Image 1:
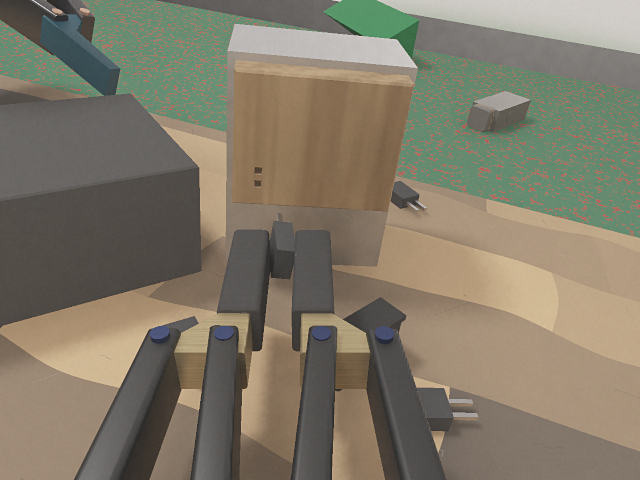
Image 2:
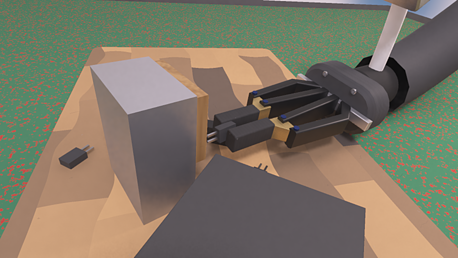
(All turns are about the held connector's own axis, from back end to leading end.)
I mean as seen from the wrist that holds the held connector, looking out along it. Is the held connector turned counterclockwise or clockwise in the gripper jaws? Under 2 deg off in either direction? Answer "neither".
clockwise
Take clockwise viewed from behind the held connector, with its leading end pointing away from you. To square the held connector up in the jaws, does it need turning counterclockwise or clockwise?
counterclockwise
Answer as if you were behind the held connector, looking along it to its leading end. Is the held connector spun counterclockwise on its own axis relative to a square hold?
no
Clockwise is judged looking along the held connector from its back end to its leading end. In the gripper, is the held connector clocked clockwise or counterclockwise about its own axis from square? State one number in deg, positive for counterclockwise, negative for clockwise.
-12
